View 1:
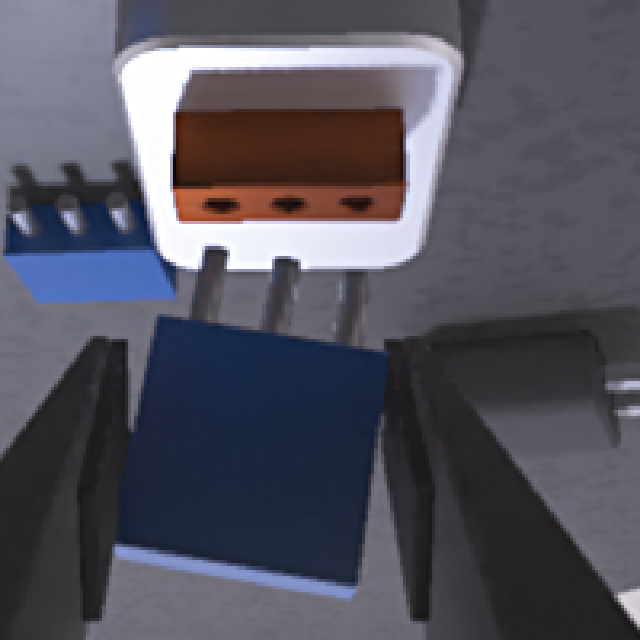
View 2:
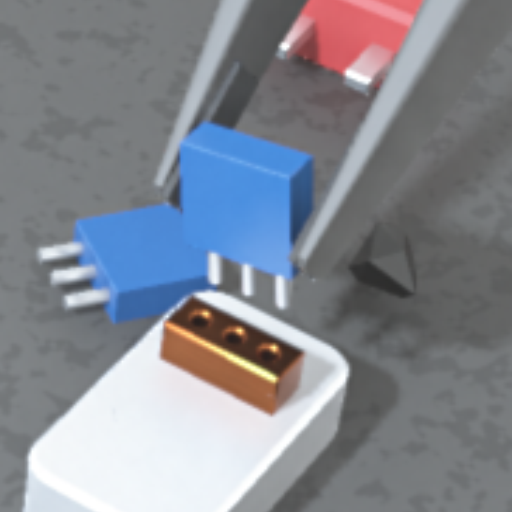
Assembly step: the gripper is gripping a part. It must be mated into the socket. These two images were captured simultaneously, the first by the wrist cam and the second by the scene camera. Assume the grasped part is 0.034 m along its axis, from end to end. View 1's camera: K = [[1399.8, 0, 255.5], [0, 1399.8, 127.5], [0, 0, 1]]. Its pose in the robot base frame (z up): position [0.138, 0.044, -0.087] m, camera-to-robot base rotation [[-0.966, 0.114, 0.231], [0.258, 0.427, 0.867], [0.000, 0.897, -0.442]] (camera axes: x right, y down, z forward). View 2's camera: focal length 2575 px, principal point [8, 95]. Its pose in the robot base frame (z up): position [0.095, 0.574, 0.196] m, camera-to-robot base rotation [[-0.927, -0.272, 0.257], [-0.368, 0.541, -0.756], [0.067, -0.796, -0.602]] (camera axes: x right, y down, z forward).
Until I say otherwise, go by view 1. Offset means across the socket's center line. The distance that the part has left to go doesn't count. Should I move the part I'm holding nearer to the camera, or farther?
I should move it farther.
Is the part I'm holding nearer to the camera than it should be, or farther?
It's nearer than it should be.
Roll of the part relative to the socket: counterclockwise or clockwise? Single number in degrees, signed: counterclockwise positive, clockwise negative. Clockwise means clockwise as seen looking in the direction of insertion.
-1
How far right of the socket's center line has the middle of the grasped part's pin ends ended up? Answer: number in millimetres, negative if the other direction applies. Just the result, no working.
-0.3
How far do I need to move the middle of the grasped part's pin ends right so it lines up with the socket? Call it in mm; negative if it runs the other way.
0.3
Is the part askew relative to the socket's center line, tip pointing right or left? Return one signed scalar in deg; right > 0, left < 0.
10
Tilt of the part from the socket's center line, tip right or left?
right
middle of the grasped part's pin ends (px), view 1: [286, 261]
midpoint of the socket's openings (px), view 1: [289, 205]
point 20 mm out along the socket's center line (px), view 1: [290, 371]
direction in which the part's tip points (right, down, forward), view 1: [0.17, -0.89, 0.43]
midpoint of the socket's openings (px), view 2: [234, 336]
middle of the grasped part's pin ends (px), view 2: [250, 291]
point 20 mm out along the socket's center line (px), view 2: [246, 260]
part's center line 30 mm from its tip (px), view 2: [246, 166]
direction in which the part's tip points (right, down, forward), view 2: [0.07, 0.85, 0.52]
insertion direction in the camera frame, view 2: [-0.07, 0.80, 0.60]
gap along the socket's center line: 8.7 mm
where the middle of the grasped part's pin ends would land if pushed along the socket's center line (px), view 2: [244, 323]
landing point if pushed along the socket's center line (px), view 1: [286, 189]
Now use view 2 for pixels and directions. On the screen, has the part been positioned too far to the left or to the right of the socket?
It has been positioned too far to the right.
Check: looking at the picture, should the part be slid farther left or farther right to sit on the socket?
Farther left
